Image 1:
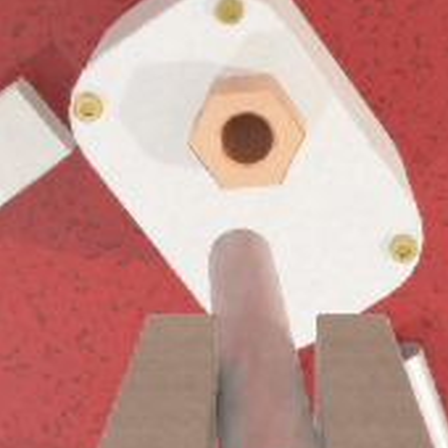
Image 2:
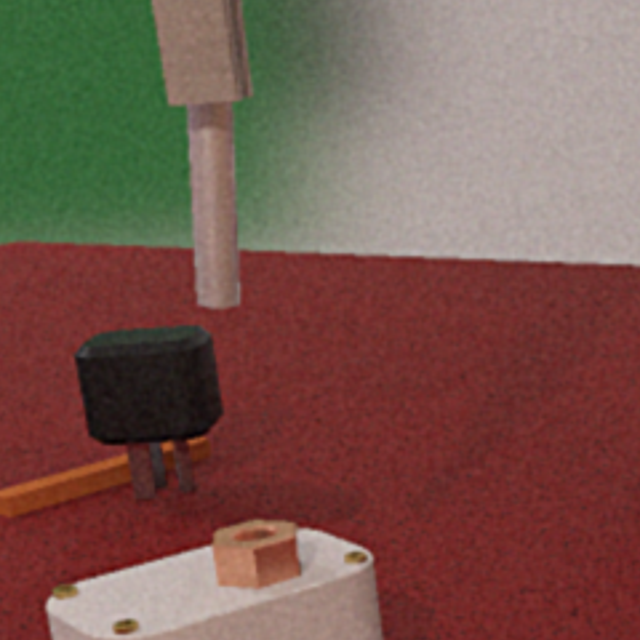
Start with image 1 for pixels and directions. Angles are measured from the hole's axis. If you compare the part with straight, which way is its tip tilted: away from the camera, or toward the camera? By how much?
Away from the camera, 7 degrees
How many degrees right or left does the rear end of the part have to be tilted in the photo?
4° left.
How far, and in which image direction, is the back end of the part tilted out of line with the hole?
4° to the right
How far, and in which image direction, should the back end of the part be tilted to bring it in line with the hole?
4° to the left
